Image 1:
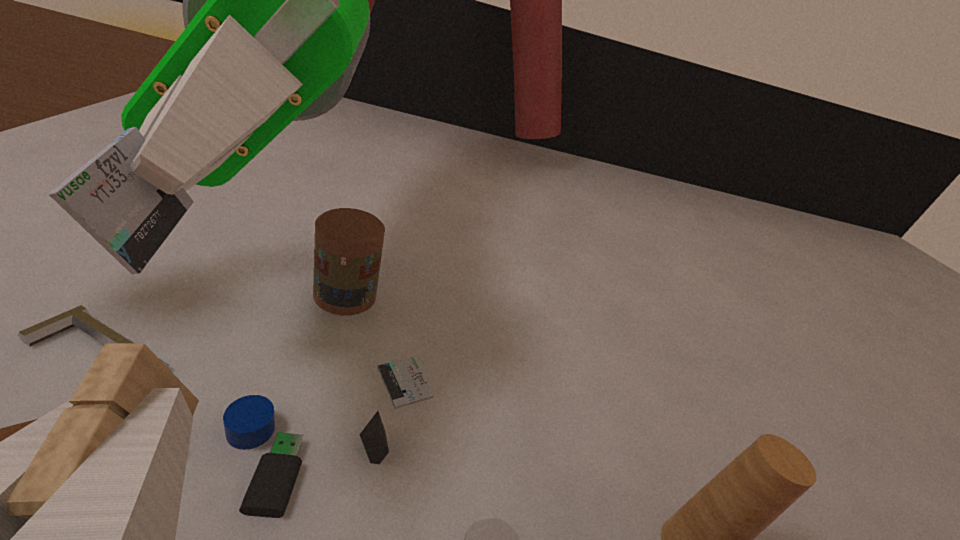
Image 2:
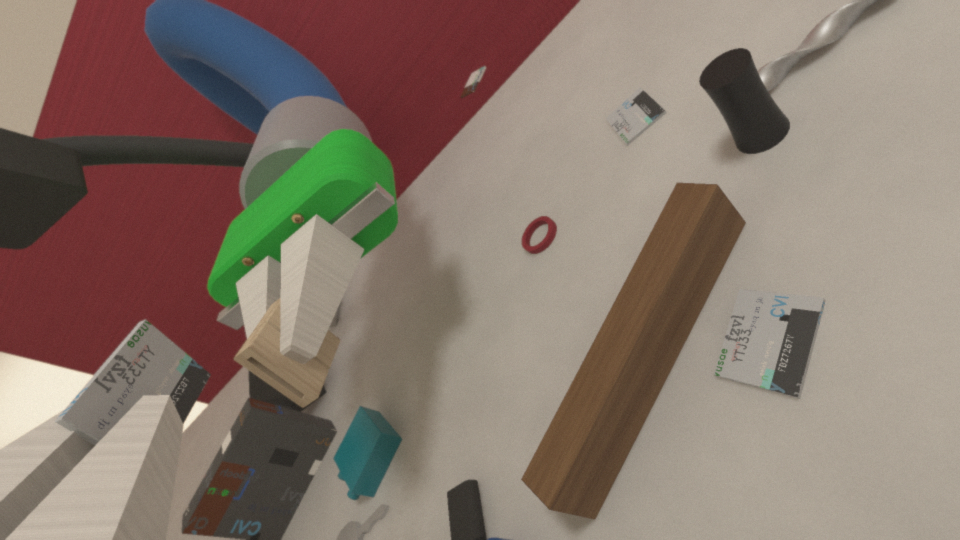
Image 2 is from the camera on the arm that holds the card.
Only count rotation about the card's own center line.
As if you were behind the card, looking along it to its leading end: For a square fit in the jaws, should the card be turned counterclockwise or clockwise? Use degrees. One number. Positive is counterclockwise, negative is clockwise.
-26

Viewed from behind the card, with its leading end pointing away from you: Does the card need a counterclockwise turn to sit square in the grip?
No
